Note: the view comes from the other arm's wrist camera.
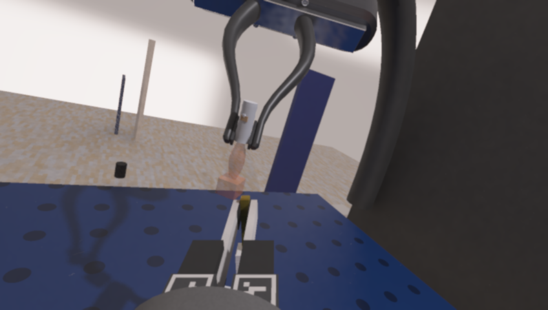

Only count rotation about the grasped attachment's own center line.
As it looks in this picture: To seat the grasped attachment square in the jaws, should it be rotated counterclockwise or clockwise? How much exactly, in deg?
counterclockwise, 16.1°
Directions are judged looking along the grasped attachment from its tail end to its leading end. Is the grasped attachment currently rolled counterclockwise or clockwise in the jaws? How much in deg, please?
clockwise, 16.1°
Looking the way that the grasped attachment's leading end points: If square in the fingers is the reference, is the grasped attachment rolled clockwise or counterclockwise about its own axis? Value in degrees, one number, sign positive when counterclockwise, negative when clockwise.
-16.1
